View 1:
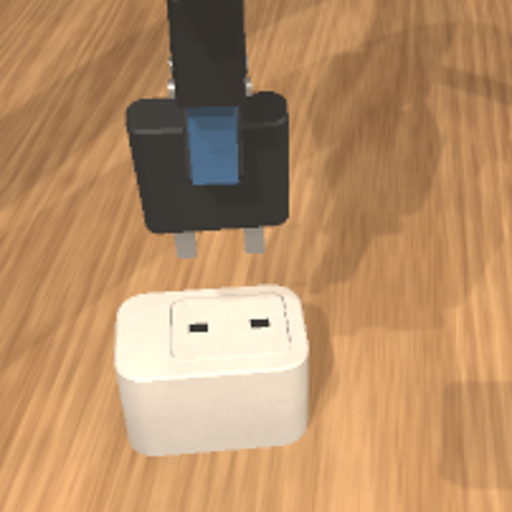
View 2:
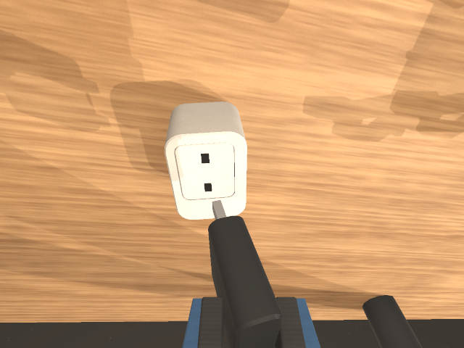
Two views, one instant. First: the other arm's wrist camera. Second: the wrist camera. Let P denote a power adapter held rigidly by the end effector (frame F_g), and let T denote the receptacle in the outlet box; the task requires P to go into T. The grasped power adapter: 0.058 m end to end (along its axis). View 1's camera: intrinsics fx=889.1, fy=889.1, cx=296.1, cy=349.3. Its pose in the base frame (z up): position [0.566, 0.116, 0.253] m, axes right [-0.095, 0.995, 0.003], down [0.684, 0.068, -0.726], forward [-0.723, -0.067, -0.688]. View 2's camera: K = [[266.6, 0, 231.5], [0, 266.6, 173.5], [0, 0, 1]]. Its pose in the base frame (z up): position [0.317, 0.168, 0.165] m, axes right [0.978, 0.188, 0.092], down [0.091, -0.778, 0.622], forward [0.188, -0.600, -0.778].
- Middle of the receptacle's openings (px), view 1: (229, 325)
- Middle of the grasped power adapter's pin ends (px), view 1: (221, 252)
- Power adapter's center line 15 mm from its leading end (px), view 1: (217, 219)
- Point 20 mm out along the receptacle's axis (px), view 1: (226, 282)
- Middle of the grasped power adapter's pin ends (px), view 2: (217, 220)
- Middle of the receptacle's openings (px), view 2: (206, 173)
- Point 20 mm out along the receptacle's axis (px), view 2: (207, 196)
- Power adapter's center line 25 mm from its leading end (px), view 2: (230, 264)
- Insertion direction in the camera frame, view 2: [-0.09, -0.62, 0.78]
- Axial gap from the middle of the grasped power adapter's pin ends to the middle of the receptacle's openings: 36.2 mm
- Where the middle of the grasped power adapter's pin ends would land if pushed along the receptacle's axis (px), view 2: (214, 174)
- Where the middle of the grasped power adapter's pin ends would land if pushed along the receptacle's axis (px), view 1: (226, 334)

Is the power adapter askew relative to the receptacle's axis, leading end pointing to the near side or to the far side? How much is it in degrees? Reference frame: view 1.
11° to the far side

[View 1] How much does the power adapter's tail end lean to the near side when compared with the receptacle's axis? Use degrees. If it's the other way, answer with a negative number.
+11

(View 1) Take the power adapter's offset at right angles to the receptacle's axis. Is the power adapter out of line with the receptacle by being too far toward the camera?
Yes

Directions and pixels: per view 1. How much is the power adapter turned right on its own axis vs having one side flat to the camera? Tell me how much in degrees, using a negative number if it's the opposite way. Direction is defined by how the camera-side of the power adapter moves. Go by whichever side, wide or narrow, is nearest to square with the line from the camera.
-2

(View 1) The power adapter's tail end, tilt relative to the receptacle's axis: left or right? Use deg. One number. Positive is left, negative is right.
+1

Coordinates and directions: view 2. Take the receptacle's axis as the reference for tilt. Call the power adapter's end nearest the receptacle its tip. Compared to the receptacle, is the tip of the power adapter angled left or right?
Left.

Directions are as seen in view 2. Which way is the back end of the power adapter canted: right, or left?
It's canted right.
